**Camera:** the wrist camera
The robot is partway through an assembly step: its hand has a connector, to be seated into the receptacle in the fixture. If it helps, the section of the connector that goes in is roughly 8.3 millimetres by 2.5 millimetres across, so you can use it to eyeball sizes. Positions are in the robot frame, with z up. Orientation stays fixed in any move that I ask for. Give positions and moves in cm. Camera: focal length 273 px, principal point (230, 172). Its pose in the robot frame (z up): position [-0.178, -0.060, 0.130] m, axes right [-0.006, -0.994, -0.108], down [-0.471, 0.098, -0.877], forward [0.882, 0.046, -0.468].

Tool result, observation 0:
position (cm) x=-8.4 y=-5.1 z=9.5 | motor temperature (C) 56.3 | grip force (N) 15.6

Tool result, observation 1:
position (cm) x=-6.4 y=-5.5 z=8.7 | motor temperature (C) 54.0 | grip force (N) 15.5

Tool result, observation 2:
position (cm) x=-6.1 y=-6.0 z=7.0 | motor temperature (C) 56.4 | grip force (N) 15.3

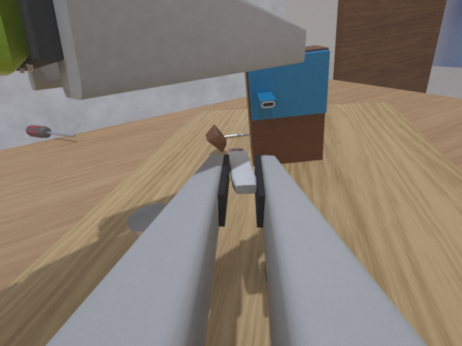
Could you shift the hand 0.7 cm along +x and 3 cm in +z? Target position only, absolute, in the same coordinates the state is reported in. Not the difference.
x=-5.4 y=-6.0 z=10.0

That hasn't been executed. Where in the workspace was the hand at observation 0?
x=-8.4 y=-5.1 z=9.5

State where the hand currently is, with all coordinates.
x=-6.1 y=-6.0 z=7.0
